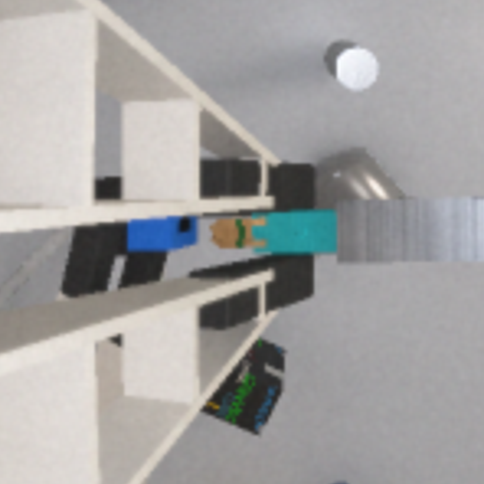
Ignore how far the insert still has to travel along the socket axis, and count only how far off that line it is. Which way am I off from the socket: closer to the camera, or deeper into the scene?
Closer to the camera.

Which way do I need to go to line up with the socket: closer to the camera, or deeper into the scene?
Deeper into the scene.

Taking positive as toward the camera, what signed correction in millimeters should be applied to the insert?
-7.3 mm

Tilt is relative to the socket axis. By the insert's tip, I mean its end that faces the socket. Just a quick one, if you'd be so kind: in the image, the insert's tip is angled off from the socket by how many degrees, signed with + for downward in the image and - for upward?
+2°

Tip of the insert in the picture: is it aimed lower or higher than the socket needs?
lower

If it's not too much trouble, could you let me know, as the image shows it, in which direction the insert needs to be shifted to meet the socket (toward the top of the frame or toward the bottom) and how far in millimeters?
Toward the top of the frame, 3.6 mm
